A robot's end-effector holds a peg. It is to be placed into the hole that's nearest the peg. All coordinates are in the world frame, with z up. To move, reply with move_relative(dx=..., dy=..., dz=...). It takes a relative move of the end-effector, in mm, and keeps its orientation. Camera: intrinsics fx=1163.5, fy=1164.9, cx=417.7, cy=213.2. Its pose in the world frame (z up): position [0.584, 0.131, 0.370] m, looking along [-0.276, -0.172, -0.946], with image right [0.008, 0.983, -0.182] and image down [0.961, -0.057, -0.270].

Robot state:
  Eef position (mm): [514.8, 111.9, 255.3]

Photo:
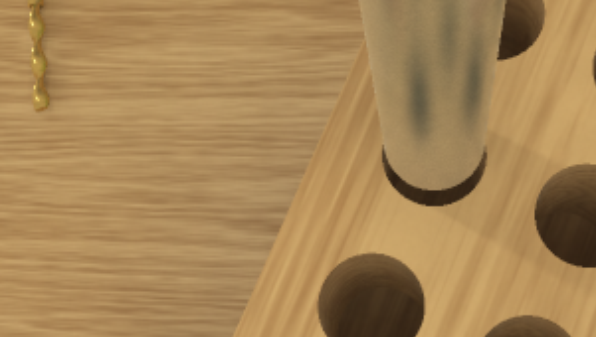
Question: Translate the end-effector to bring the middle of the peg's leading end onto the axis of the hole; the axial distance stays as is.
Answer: move_relative(dx=0.0, dy=0.0, dz=0.0)
